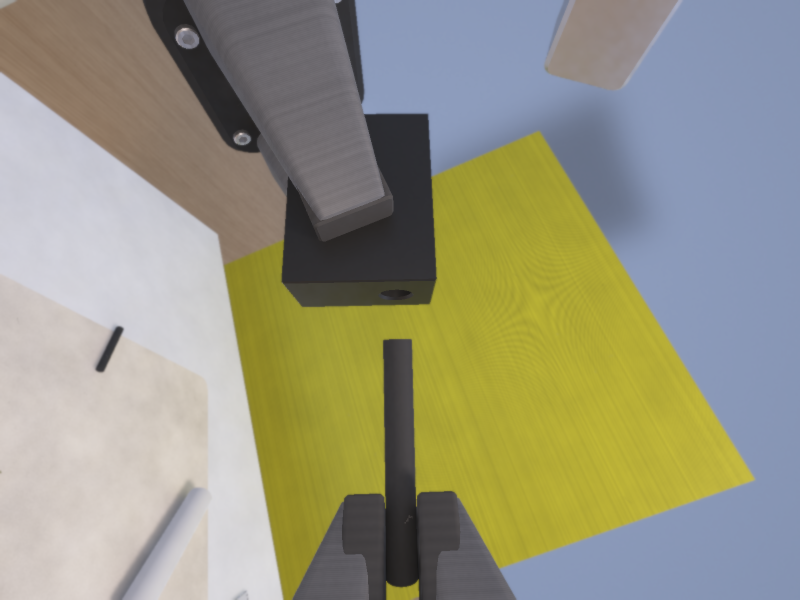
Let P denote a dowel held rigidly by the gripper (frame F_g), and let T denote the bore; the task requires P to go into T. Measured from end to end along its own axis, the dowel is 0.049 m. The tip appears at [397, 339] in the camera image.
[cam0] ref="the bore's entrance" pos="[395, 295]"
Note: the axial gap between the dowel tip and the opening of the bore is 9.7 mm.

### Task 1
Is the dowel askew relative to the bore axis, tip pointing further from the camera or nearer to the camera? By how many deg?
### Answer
8 degrees nearer

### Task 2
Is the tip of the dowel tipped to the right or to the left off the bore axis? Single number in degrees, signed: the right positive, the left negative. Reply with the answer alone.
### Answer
0

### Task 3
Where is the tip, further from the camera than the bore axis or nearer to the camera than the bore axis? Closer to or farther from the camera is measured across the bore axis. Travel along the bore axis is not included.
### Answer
further

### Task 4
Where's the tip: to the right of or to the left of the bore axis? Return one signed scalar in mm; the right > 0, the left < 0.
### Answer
0.2

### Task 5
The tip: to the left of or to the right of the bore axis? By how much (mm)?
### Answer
0.2 mm right

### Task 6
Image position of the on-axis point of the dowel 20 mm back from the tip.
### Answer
[399, 432]

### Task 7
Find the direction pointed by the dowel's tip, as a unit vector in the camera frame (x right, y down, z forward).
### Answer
[-0.02, -0.99, 0.16]

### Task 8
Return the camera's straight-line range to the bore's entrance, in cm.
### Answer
9.5 cm

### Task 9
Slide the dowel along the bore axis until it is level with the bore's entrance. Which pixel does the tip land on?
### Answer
[396, 298]

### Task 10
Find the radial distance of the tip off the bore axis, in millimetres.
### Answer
2.5

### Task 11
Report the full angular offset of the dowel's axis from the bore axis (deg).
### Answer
8
